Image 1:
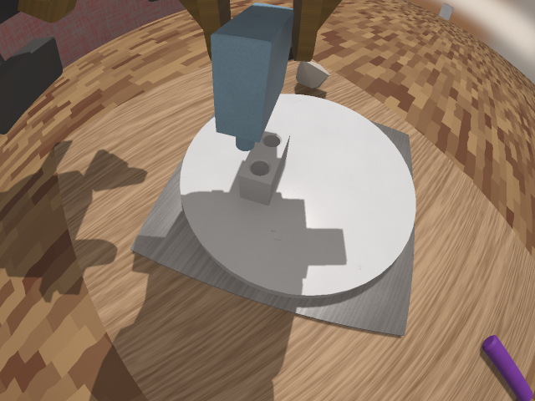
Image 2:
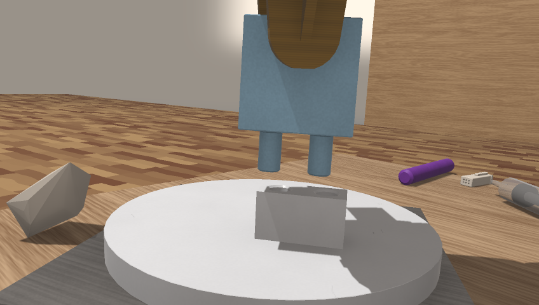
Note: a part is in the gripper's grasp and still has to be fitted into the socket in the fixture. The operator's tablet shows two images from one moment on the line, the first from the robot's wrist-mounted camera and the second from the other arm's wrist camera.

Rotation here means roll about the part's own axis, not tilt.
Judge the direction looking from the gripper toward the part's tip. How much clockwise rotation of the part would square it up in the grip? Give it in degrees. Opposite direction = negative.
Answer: -15

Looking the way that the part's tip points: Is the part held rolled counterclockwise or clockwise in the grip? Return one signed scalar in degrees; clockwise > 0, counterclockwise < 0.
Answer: 15

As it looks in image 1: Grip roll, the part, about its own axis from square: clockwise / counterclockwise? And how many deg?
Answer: 15 degrees clockwise

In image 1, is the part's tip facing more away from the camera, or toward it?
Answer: away

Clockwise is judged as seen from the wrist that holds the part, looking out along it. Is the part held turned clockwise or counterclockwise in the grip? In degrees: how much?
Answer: 15 degrees clockwise
